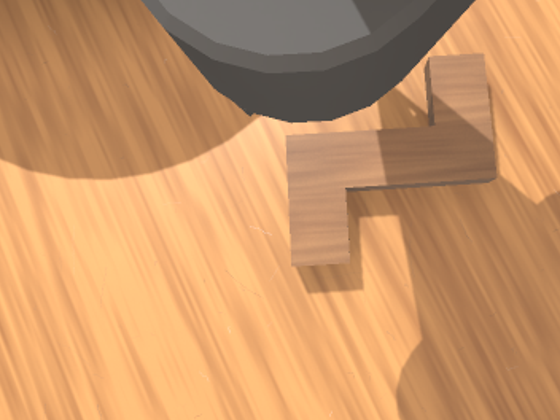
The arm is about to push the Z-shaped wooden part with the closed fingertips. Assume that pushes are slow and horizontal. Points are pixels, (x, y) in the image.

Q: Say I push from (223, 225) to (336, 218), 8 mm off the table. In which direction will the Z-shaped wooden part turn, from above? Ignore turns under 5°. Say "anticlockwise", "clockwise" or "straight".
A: anticlockwise
